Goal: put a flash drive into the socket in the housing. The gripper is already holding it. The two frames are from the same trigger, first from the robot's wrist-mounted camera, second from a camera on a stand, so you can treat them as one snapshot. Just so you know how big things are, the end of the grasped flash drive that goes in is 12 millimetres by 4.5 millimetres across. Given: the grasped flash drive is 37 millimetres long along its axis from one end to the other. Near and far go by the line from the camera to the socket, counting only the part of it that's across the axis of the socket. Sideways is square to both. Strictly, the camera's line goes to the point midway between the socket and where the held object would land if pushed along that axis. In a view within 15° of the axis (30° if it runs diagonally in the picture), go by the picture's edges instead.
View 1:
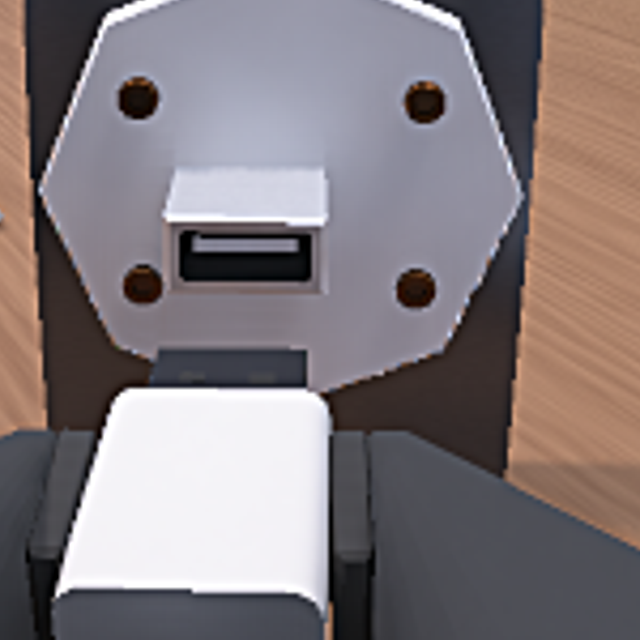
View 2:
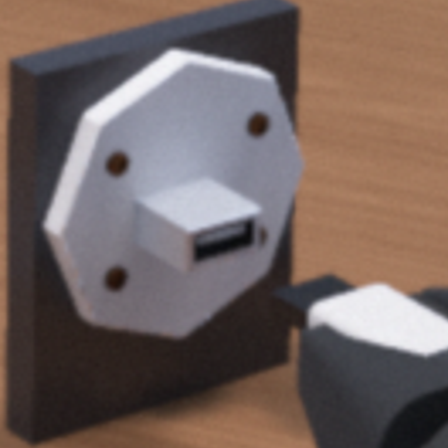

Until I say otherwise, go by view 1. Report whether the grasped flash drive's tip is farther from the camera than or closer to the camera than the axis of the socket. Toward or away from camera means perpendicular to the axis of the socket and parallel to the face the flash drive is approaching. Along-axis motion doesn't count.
farther

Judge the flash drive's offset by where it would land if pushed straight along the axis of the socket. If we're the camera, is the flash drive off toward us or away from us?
away from us

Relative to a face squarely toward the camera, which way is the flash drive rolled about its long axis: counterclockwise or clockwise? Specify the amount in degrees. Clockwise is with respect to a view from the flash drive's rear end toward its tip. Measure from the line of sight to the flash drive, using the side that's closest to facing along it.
counterclockwise, 9°

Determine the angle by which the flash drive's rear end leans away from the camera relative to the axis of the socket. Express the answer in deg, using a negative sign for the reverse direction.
-1

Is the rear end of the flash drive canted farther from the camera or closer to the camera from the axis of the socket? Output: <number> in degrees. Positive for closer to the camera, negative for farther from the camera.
1

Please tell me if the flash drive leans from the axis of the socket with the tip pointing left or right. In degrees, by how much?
right, 2°

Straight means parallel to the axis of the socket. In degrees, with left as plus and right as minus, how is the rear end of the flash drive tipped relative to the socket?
+2°
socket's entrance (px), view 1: (245, 257)
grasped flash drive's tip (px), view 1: (232, 372)
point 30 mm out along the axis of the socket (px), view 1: (231, 410)
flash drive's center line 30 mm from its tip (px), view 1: (199, 585)
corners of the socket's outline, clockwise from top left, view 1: (178, 231), (312, 233), (311, 282), (179, 280)
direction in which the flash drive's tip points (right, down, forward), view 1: [0.03, -0.36, 0.93]
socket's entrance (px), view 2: (224, 240)
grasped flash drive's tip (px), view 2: (301, 294)
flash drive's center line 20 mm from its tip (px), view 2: (376, 337)
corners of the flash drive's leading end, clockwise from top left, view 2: (271, 290), (331, 271), (331, 297), (271, 316)
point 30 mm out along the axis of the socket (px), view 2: (336, 305)
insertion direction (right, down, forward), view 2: [-0.62, -0.22, 0.75]
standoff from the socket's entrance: 21 mm
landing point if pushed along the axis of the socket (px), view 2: (222, 248)
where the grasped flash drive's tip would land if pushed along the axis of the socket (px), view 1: (242, 269)
